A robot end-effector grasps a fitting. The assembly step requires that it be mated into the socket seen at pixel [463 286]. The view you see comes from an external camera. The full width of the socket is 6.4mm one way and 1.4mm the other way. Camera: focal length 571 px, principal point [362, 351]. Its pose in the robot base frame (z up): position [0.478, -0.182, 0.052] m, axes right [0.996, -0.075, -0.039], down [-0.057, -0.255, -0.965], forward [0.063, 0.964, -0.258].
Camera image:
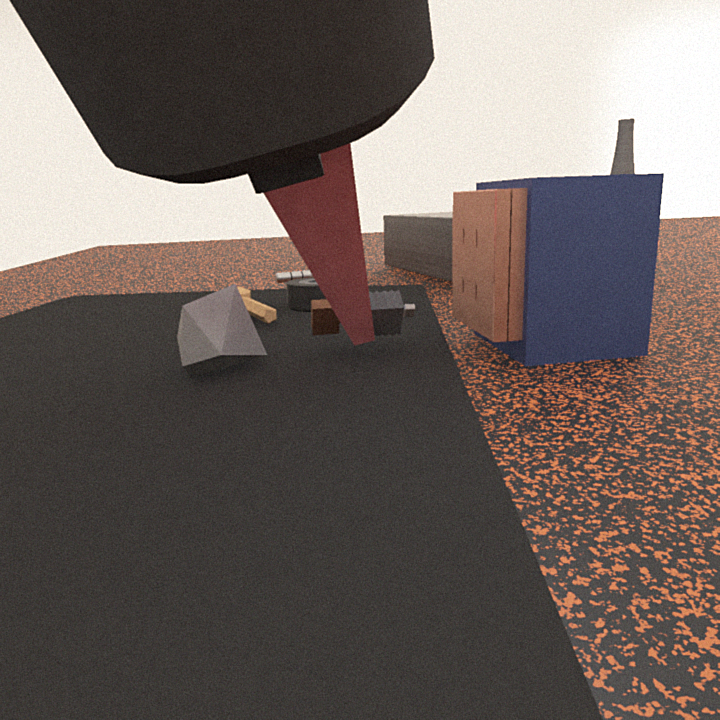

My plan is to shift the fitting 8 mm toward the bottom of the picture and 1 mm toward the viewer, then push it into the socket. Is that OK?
No. That move goes the wrong way. Roll the fitting 32.9 degrees anticlockwise, as seen from its back end. Shift the fitting 8 mm toward the top of the picture and 1 mm toward the viewer. Then push it straight in.
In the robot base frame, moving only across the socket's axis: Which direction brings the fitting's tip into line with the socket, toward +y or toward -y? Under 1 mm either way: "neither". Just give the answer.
neither
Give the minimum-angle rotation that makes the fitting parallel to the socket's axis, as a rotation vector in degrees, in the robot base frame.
[0, 0, 0]
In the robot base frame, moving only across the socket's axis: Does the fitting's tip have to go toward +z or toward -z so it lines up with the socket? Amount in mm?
+z, 8 mm
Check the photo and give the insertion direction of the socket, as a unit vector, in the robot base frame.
[1.00, 0.09, 0.00]
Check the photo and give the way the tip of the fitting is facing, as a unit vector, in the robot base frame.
[1.00, 0.09, -0.01]
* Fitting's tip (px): [413, 311]
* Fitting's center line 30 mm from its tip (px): [329, 317]
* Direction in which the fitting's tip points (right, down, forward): [0.99, -0.07, 0.15]
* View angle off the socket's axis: 71.3 degrees
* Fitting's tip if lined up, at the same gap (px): [413, 289]
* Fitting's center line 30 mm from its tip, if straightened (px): [329, 317]
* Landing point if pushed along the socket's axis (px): [463, 308]
